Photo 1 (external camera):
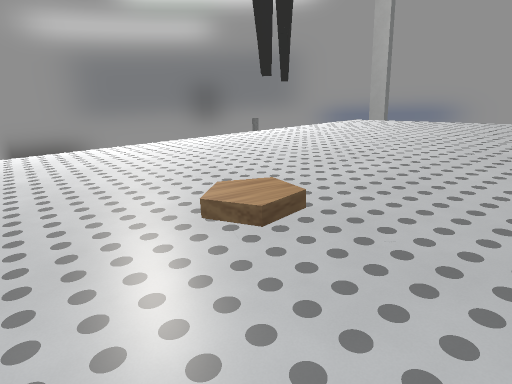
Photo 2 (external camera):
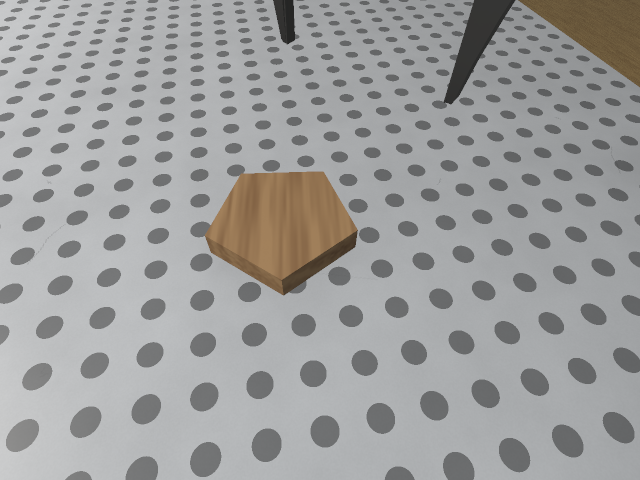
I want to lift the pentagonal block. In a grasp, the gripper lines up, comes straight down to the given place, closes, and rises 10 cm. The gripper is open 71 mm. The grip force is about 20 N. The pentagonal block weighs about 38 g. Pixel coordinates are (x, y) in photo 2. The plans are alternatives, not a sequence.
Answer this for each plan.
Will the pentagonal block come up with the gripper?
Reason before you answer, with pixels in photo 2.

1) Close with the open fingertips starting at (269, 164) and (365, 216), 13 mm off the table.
Way in: clear.
The fingers overlap it by 2 mm from their tips.
They meet a corner or a slope.
That's too steep for friction to hold.
Answer: No.

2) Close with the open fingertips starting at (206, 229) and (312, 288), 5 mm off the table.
Way in: clear.
The fingers overlap it by 10 mm from their tips.
Width at the pads: 55 mm
Once gripped, the pads press on it about 20° from head-on.
Weight: about 38 g
Center of mass: (283, 223), 25 mm horizontally from the middle of where it's gripped
The pads can hold that.
Answer: Yes.

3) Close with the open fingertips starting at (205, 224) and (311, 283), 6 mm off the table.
Way in: clear.
The fingers overlap it by 9 mm from their tips.
Width at the pads: 57 mm
Once gripped, the pads press on it about 20° from head-on.
Weight: about 38 g
Center of mass: (283, 223), 23 mm horizontally from the middle of where it's gripped
The pads can hold that.
Answer: Yes.

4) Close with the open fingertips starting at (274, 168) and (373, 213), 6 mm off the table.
Way in: clear.
The fingers overlap it by 9 mm from their tips.
They meet a corner or a slope.
That's too steep for friction to hold.
Answer: No.

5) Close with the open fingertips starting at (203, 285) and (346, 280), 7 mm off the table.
Way in: clear.
The fingers overlap it by 8 mm from their tips.
They only catch its edge, so the first finger pushes it aside.
Answer: No.
